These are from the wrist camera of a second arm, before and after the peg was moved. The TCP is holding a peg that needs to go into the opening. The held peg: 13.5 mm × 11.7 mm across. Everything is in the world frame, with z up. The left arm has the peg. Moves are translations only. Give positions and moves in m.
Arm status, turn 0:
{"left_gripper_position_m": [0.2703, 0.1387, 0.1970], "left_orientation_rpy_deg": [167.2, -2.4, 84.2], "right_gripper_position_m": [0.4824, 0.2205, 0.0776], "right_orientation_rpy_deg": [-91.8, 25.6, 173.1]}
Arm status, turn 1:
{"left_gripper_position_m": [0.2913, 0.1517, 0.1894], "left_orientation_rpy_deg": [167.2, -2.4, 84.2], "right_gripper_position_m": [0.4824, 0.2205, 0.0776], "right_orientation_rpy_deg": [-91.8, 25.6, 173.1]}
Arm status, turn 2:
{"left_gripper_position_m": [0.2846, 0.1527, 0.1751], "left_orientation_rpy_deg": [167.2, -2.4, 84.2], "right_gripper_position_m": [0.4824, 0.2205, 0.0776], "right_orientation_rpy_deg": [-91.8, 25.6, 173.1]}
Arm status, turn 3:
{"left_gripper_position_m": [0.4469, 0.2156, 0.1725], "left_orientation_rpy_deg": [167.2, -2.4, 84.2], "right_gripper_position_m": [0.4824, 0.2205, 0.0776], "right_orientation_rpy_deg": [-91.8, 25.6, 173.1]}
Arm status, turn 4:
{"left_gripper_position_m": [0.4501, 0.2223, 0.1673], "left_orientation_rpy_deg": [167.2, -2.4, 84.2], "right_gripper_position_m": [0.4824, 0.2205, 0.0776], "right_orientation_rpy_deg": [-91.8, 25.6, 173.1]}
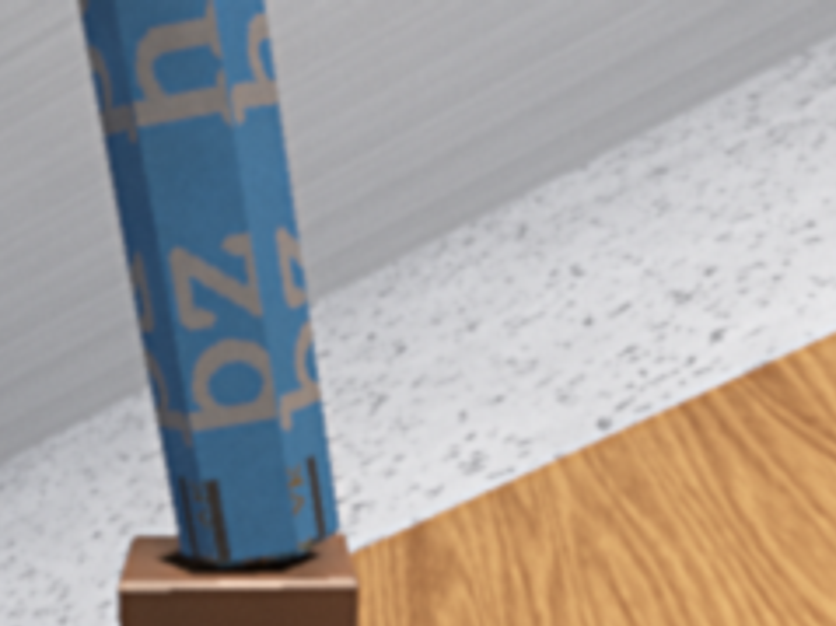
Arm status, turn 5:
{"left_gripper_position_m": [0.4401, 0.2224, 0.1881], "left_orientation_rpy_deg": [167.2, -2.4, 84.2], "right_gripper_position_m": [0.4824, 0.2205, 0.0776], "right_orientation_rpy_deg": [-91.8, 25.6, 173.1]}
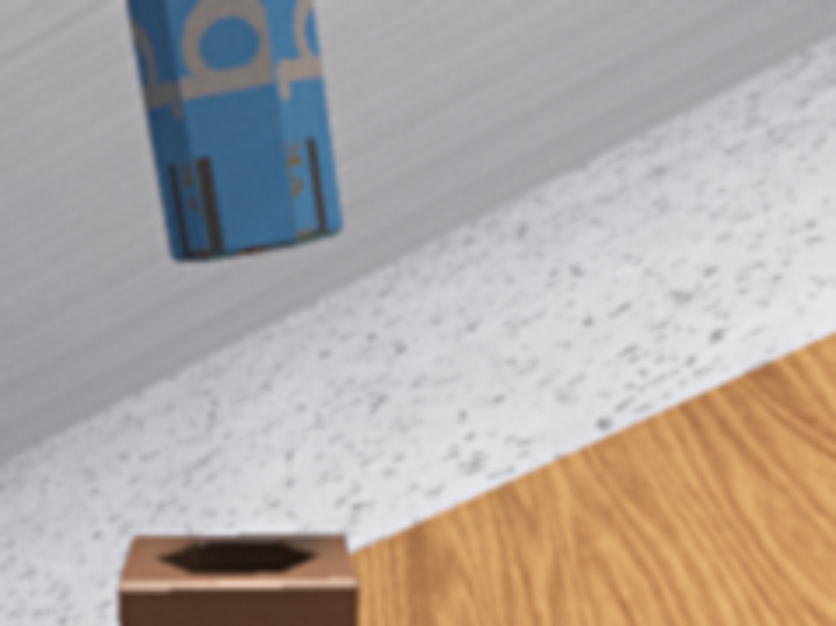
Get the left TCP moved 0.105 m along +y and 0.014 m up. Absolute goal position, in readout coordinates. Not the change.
[0.4401, 0.3274, 0.2021]
